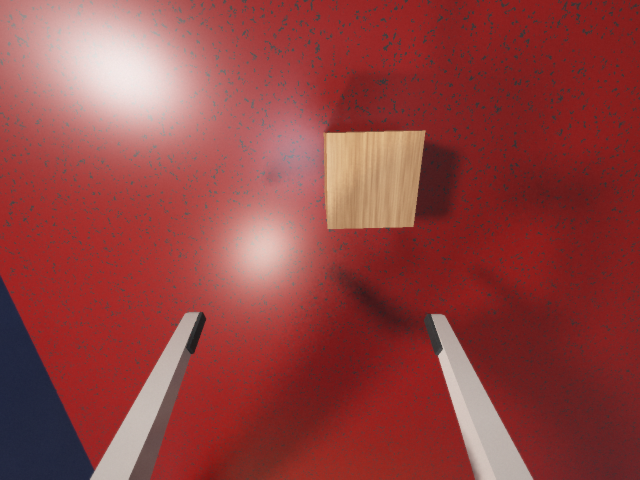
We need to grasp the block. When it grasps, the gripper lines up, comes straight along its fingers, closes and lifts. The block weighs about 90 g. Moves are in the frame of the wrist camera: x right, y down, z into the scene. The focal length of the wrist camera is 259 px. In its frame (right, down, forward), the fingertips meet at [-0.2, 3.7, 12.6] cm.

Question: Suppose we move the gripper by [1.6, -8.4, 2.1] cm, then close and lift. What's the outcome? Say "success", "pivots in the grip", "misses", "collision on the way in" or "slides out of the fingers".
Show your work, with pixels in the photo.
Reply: Open fingertips: [249, 155] and [437, 158]
Their height above the table: 4.5 cm
Way in: clear.
The fingers overlap it by 2.2 cm from their tips.
Width at the pads: 4.7 cm
Once gripped, the pads press on it head-on.
Weight: about 90 g
Center of mass: [363, 173]
The pads can hold that.
Answer: success

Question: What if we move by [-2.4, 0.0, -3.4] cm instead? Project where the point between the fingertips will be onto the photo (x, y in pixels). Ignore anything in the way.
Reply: [247, 343]

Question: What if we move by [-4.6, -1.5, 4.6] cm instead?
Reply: [247, 273]
